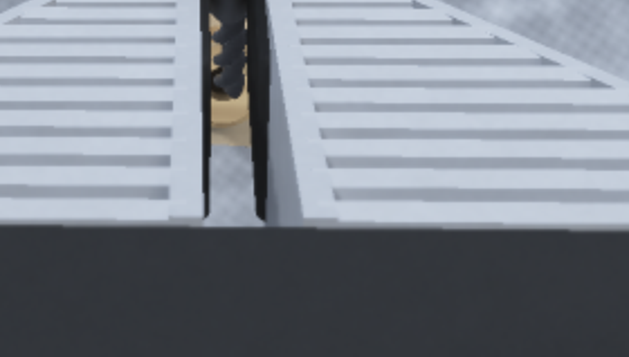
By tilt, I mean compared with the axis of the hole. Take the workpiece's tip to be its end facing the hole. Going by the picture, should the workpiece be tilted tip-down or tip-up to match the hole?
tip-up
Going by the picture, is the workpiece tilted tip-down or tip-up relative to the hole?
tip-down
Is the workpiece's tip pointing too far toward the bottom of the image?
Yes
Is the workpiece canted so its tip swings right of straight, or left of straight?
Right
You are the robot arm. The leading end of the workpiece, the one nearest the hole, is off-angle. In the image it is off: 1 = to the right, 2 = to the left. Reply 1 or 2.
1
